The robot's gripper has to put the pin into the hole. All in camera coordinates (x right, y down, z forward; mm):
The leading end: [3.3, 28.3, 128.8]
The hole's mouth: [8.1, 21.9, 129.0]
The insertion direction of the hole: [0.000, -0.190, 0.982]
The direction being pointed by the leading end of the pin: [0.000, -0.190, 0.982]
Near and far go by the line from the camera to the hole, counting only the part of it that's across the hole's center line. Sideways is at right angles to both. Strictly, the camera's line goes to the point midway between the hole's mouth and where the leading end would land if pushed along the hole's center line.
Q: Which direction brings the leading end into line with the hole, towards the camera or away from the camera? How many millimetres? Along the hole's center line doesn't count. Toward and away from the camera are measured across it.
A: towards, 6 mm
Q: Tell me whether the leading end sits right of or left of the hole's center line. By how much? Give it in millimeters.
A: left, 5 mm
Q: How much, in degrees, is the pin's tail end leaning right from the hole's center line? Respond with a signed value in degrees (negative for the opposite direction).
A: 0.0
